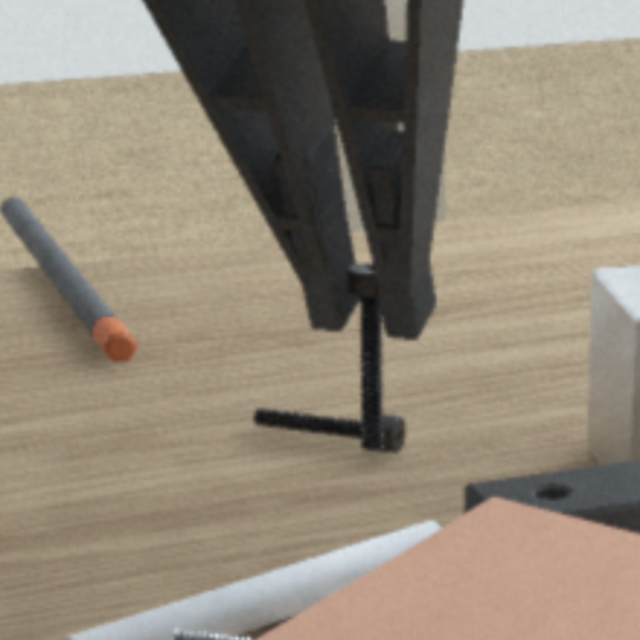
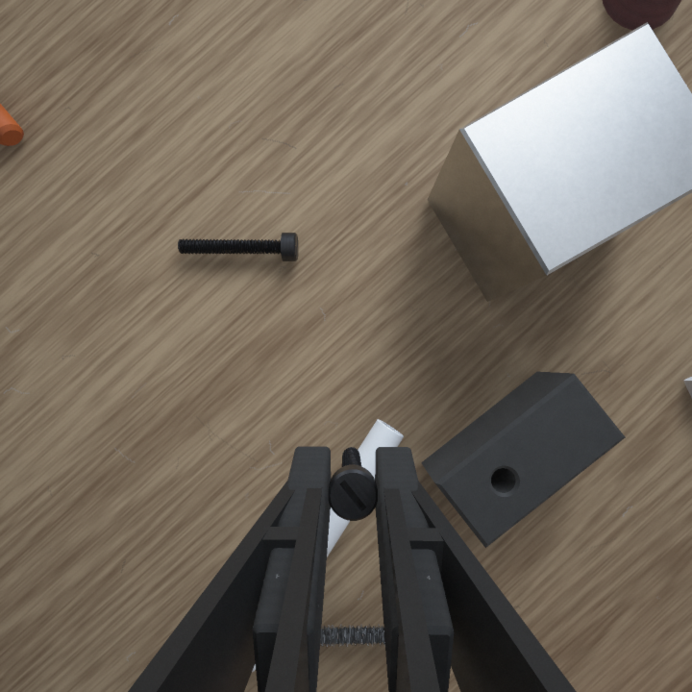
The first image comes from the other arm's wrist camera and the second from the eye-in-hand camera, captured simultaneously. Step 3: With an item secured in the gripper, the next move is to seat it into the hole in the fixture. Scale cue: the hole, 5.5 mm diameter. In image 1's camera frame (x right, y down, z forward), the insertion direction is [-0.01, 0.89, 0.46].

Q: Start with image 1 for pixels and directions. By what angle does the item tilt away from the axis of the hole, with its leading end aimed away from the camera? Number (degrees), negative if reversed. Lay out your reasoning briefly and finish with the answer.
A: If it were straight, the item would be seen about 68° from end-on
It's seen about 69° from end-on
Its tail end leans 69 - 68 = 1° away from the camera, so its leading end points towards the camera
=> -1
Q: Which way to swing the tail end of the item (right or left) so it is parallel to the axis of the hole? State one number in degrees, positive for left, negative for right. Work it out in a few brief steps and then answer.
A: Leading end at (372, 447)
30 mm back along its center line: (370, 275)
If it were straight, that would be at (366, 276)
The difference has a component of 3.6 px right
At about 6.11 px/mm, that's 3.6 / 6.11 = 0.6 mm
Its tail end leans asin(0.6 / 30) = 1° that way, so its leading end points left
=> 1
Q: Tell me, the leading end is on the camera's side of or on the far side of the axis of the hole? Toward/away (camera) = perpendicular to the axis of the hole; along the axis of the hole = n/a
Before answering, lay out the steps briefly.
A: Image 1: leading end at (372, 447), hole at (552, 491)
Image 2: leading end at (351, 455), hole at (504, 481)
Let g be the gap along the axis, d the offset away from image 1's camera, and s the offset to the right in image 1
s ≈ -30.1 mm
In image 1 it looks 7.0 mm out along the axis: 0.92 g + 0.39 d + 0.02 s = 7.0
In image 2 it looks -27.2 mm out along the axis: 0.4 g - 0.77 d + 0.5 s = -27.2
Solving: g = 1.3 mm, d = 16.4 mm
=> Far side
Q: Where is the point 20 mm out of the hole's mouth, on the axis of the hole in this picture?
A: (553, 375)
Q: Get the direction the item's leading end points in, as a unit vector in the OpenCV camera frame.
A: [-0.03, 0.90, 0.44]
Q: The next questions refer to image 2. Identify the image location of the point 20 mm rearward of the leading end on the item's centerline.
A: (352, 477)
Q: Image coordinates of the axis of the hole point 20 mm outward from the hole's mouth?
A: (543, 512)
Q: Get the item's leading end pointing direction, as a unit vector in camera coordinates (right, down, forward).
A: [0.00, 0.06, 1.00]
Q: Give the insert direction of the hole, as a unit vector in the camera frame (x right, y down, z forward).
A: [0.02, 0.04, 1.00]
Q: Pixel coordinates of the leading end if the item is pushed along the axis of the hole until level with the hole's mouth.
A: (351, 454)
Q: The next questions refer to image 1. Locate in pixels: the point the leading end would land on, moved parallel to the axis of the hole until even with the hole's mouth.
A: (372, 454)
